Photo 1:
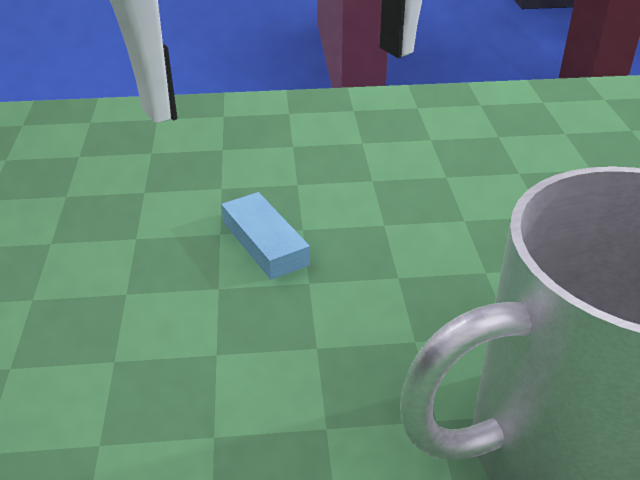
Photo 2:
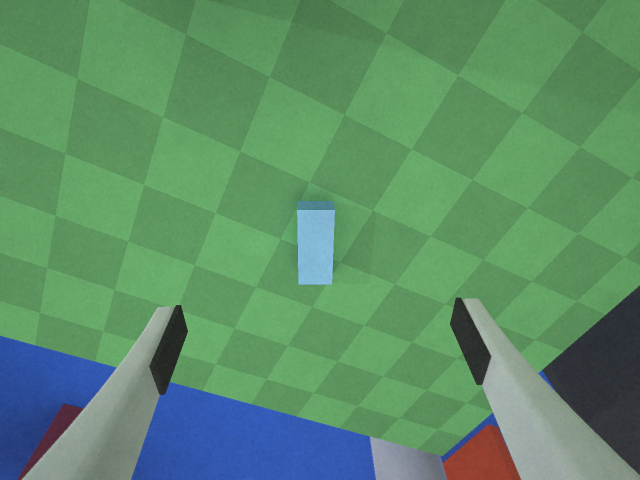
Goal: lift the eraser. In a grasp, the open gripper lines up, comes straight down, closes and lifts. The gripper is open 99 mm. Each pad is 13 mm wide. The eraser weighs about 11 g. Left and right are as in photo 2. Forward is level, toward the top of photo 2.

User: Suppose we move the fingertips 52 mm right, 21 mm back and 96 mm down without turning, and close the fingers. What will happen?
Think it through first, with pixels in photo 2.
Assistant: Open fingertips: (318, 232) and (479, 229)
Their height above the table: 4 mm
Way in: a finger hits the eraser at (318, 247).
Answer: A finger hits the eraser on the way in.
